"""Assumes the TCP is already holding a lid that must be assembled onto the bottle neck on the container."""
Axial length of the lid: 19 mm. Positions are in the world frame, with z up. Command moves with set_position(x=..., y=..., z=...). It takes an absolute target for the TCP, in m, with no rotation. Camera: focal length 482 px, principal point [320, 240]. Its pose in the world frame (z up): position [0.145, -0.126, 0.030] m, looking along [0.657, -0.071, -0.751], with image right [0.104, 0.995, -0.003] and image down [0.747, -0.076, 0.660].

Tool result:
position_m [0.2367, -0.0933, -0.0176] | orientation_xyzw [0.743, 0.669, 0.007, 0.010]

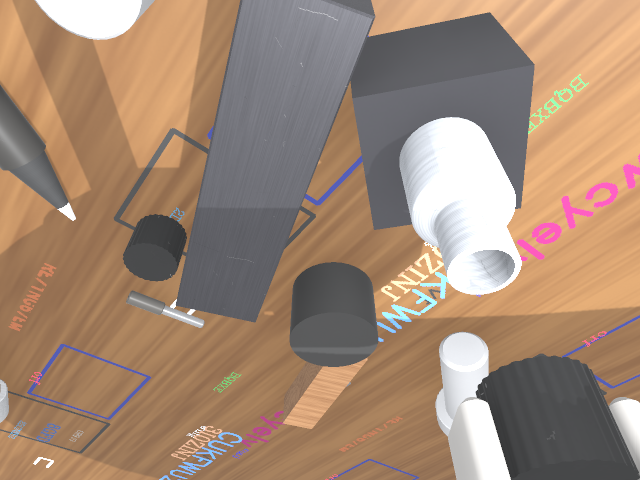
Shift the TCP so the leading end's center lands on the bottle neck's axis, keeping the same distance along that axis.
set_position(x=0.2249, y=-0.0989, z=-0.0176)
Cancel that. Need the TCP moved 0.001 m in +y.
set_position(x=0.2367, y=-0.0923, z=-0.0176)
